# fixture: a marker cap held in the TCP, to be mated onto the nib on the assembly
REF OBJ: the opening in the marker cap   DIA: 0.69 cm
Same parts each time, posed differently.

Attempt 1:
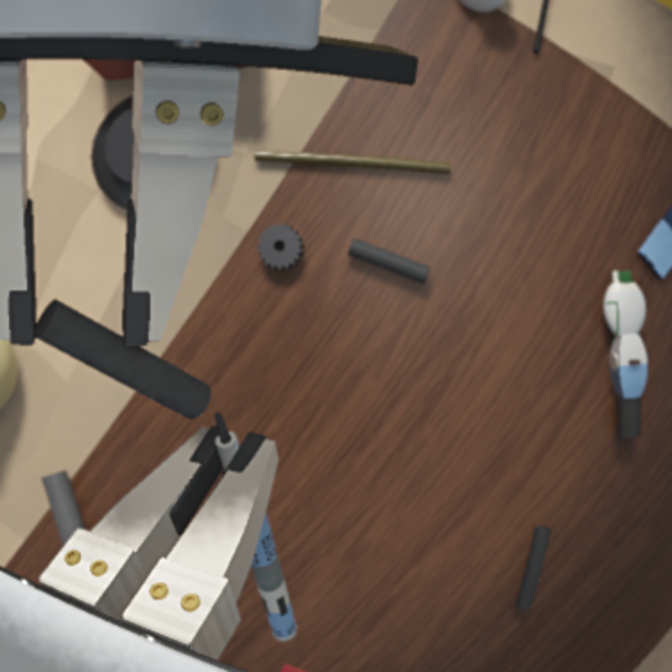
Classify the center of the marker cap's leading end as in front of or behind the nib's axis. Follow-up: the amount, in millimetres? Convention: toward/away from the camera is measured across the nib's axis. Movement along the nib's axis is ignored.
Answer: 0 mm
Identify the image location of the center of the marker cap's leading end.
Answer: (198, 401)
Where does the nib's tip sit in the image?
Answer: (217, 414)

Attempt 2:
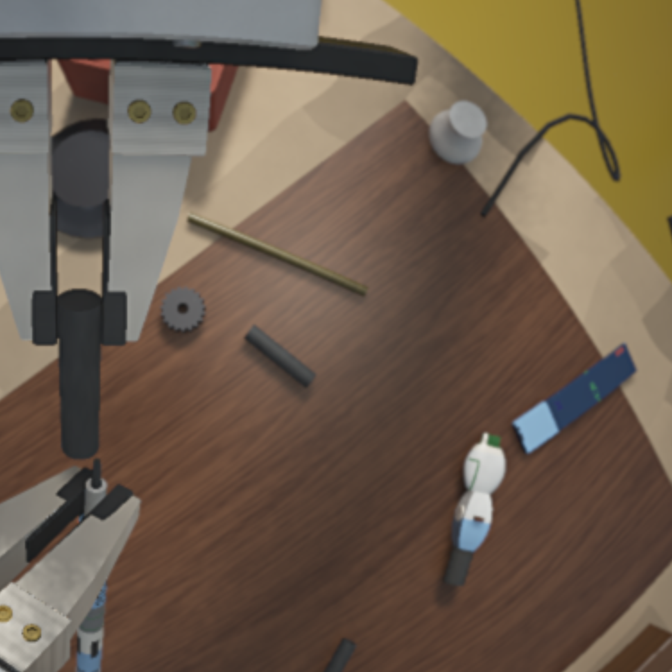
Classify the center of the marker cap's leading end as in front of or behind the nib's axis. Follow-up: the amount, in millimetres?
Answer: 2 mm behind
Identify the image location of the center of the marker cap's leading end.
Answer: (80, 447)
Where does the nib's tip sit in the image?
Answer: (97, 460)

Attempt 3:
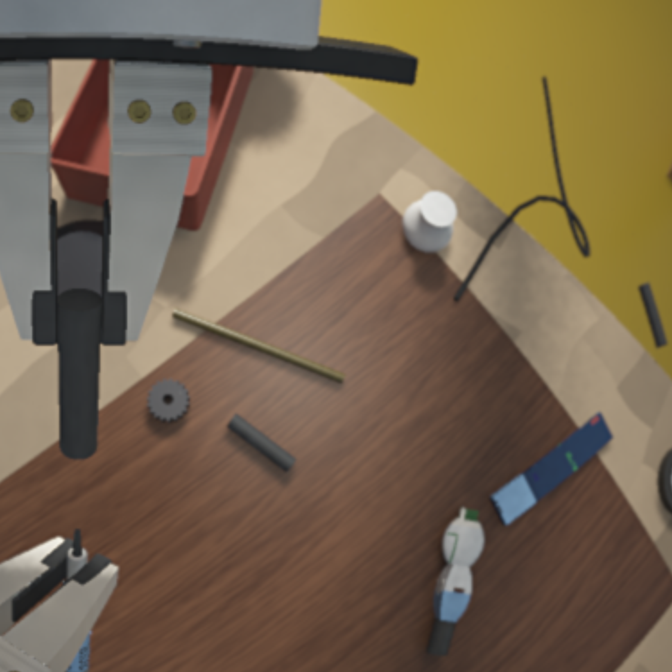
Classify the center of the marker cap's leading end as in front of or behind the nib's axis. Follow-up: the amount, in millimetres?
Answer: 0 mm
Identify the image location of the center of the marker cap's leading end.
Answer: (78, 447)
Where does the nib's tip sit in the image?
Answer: (77, 530)

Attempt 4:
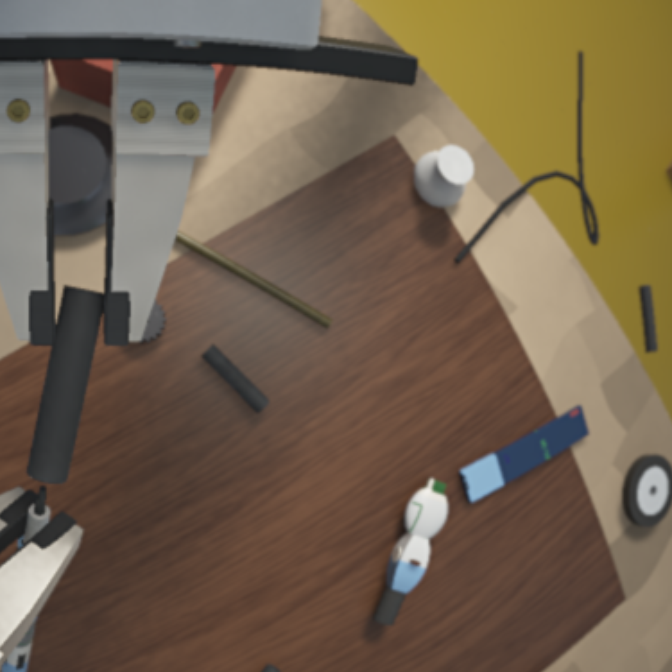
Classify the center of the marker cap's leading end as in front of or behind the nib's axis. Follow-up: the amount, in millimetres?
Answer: 5 mm in front
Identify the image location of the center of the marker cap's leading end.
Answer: (46, 476)
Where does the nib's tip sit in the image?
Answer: (43, 488)

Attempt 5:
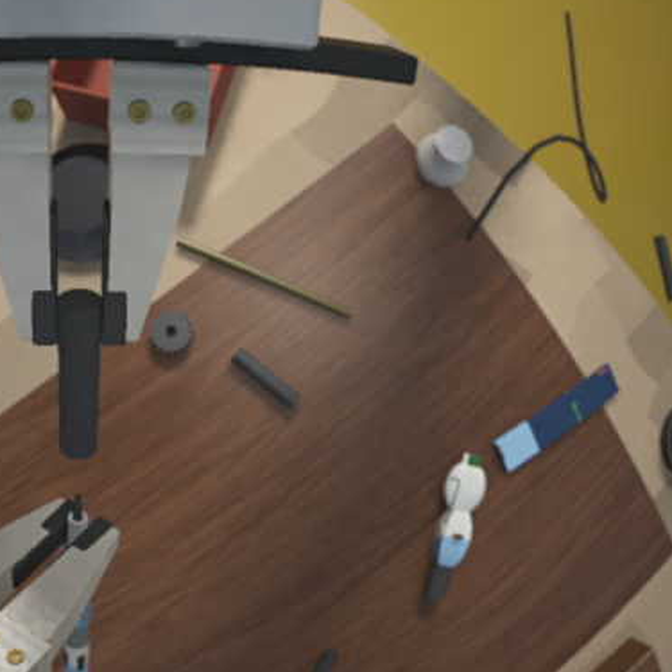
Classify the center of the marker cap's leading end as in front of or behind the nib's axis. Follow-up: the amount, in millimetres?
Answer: 0 mm
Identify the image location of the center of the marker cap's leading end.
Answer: (78, 447)
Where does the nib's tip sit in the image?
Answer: (77, 496)

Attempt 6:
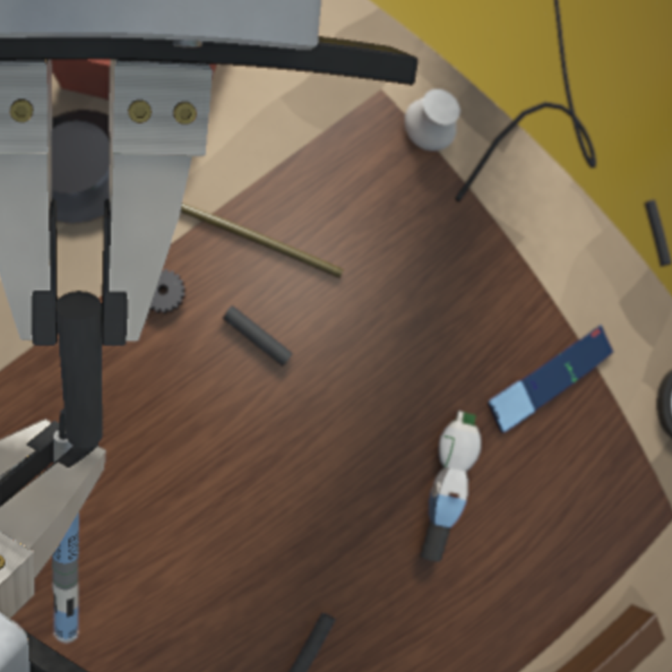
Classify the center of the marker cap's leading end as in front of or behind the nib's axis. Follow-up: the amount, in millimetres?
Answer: 11 mm in front
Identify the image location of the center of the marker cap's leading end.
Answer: (84, 434)
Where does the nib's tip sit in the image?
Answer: (63, 411)
